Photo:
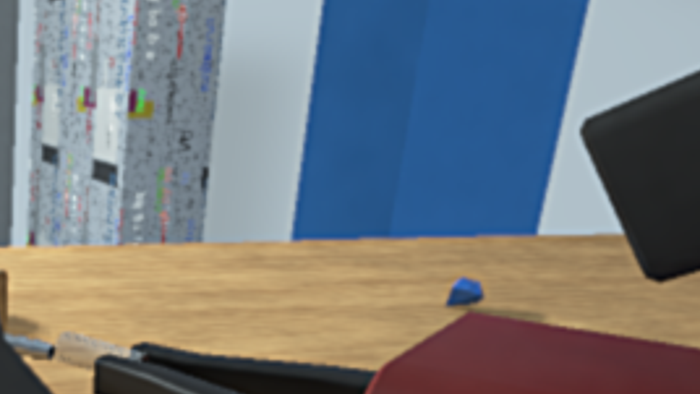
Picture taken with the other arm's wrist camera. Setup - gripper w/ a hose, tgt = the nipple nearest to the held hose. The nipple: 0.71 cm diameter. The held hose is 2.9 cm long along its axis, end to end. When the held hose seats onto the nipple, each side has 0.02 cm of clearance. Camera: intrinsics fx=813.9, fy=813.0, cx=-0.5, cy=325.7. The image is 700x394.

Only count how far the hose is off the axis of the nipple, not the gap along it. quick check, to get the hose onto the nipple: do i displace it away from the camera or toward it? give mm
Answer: toward the camera, 4.8 mm
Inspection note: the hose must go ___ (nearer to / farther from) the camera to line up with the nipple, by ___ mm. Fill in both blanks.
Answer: Nearer to, 4.8 mm
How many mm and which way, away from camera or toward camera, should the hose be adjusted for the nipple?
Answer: 4.8 mm toward the camera.
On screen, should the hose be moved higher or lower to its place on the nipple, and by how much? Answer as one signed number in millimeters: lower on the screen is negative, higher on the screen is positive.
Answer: -3.1 mm
